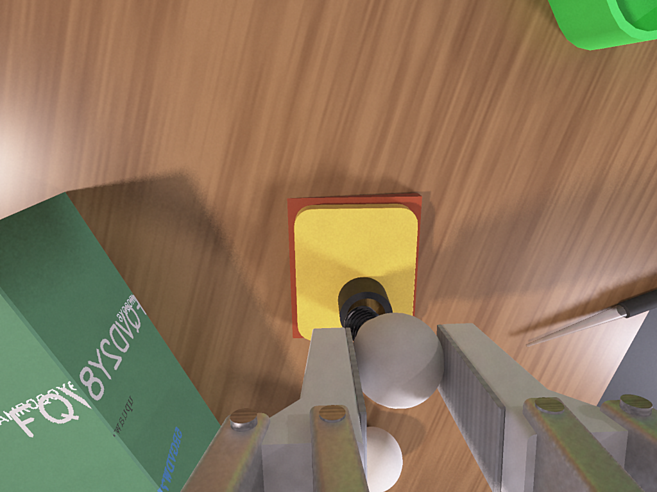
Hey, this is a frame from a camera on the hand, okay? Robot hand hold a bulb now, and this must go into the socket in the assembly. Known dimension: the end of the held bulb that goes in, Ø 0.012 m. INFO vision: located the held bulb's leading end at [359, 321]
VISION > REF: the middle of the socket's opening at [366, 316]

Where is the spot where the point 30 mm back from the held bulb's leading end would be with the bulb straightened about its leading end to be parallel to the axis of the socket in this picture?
[370, 376]
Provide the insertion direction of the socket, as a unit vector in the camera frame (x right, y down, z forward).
[-0.02, -0.31, 0.95]
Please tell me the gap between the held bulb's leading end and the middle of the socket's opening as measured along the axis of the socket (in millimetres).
4.7 mm
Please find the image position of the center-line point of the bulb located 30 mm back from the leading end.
[401, 364]
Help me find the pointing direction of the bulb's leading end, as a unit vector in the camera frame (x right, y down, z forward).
[-0.30, -0.22, 0.93]
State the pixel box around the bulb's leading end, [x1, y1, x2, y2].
[343, 305, 375, 337]
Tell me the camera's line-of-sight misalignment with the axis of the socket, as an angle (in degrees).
28.4 degrees
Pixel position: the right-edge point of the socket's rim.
[385, 312]
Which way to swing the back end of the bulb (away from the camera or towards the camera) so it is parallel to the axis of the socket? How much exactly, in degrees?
away, 1.4 degrees
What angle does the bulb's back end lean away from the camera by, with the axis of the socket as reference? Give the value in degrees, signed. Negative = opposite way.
-1.4
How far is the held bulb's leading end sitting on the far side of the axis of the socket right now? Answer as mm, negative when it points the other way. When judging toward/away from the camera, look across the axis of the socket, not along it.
-1.0
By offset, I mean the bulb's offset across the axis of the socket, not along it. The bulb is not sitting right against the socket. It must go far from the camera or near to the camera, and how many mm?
Far from the camera, by 1.0 mm.
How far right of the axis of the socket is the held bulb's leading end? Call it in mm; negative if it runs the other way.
-2.5
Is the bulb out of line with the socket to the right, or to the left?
left
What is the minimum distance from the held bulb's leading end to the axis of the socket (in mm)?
2.7 mm
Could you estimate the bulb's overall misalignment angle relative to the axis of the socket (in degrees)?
17.1 degrees
